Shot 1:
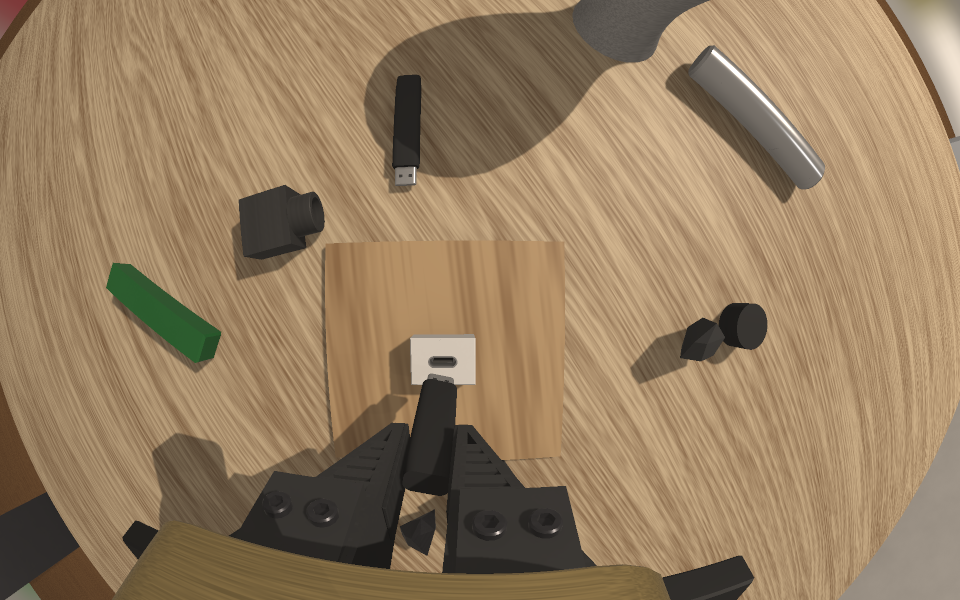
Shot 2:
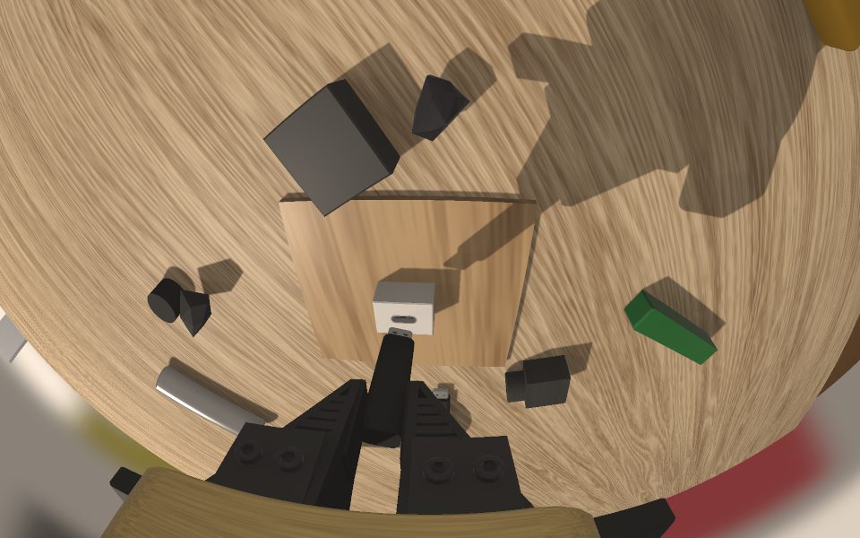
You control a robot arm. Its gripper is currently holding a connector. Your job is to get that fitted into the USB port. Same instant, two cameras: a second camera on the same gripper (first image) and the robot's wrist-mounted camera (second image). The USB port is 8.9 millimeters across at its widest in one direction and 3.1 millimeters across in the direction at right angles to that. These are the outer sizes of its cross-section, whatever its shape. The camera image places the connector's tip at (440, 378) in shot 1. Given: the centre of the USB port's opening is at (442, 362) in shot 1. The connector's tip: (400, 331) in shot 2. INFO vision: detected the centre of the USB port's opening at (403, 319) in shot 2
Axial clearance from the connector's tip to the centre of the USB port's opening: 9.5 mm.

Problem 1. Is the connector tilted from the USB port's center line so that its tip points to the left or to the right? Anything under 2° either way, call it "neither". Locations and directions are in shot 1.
neither
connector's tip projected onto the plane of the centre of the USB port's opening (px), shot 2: (403, 312)

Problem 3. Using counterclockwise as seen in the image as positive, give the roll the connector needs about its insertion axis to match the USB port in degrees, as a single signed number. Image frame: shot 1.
12
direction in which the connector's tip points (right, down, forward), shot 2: [0.03, -0.36, 0.93]
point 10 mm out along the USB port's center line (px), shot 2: (400, 339)
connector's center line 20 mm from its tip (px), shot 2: (393, 367)

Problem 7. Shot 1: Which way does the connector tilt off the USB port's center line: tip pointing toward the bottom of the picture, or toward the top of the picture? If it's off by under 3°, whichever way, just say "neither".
up

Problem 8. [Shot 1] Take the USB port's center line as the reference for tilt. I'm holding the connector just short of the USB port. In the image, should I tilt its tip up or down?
Down
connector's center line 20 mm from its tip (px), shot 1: (436, 412)
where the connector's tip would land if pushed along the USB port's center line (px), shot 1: (442, 372)

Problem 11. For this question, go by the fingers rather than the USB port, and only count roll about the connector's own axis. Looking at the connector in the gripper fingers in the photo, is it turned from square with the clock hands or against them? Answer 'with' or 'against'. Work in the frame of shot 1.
with

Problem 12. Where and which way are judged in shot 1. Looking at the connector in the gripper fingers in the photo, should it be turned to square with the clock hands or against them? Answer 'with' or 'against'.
against

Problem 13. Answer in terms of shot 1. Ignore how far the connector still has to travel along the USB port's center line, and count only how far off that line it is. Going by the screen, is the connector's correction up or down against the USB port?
The correction is up on the screen.
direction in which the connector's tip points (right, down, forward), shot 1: [-0.03, -0.27, 0.96]
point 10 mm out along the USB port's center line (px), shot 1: (441, 367)
